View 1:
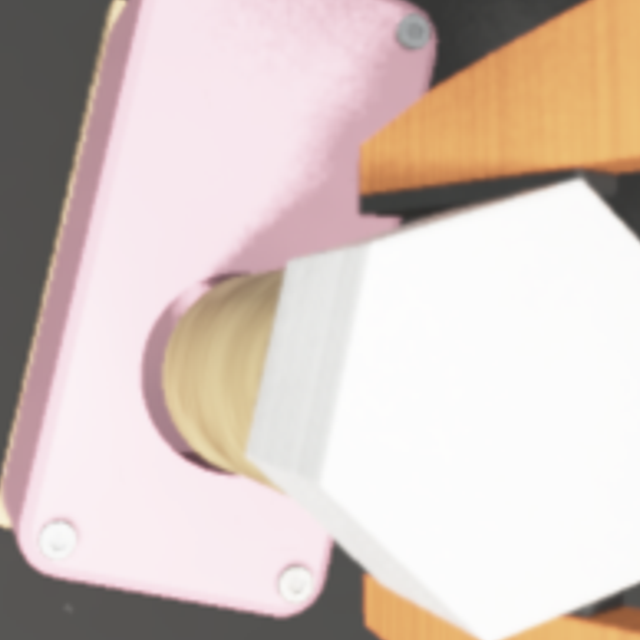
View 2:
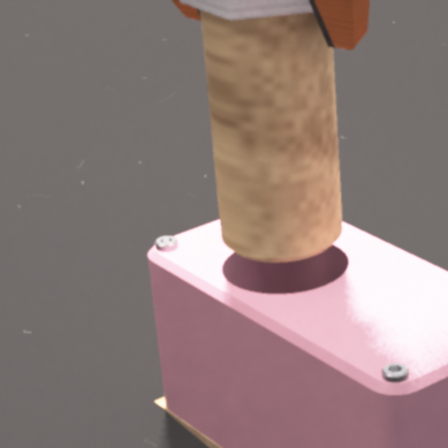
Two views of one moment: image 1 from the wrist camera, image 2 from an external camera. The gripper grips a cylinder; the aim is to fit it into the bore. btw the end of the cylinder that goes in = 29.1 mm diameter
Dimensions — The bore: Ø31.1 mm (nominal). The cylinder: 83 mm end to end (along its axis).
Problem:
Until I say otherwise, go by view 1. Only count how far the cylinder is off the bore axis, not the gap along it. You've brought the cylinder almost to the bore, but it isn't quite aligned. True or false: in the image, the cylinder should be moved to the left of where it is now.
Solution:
True
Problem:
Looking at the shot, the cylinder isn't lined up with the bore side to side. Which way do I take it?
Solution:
Left
